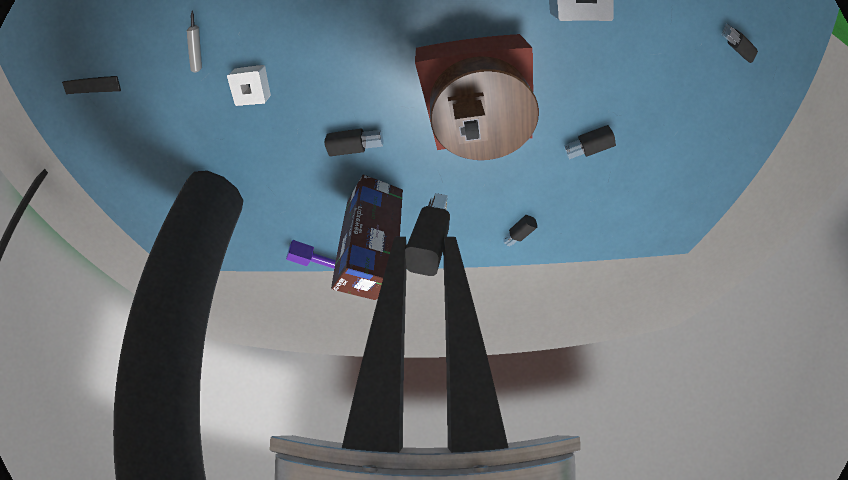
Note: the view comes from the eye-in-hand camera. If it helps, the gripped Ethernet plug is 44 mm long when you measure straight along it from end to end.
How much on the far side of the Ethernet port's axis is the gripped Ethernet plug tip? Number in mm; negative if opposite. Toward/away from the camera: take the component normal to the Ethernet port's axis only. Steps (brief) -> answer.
Tip at [440, 202], Ethernet port at [471, 130]
Gap along the axis ≈ 18.7 mm
Pushed straight in, it lands at [439, 178]
Its miss has a component of 45.0 px further from the camera
Scale that way ≈ 1.41 px/mm
Offset = 45.0 / 1.41 = 31.9 mm
Final answer: 31.9
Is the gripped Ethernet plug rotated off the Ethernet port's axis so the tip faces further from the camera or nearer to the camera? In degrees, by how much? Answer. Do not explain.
14° further
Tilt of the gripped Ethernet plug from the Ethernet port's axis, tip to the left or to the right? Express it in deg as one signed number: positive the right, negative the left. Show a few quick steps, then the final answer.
Tip at [440, 202]
30 mm back along its center line: [428, 240]
If it were straight, that would be at [442, 249]
The difference has a component of 12.4 px to the left
At about 2.11 px/mm, that's 12.4 / 2.11 = 5.9 mm
Its back end leans asin(5.9 / 30) = 11° that way, so its tip points to the right
Final answer: 11
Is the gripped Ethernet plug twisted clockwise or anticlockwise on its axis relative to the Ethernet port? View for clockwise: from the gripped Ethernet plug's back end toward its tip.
clockwise
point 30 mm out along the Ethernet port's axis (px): [479, 169]
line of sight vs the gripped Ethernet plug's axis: 38°
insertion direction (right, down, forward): [0.00, -0.83, 0.56]
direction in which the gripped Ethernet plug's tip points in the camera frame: [0.23, -0.68, 0.70]
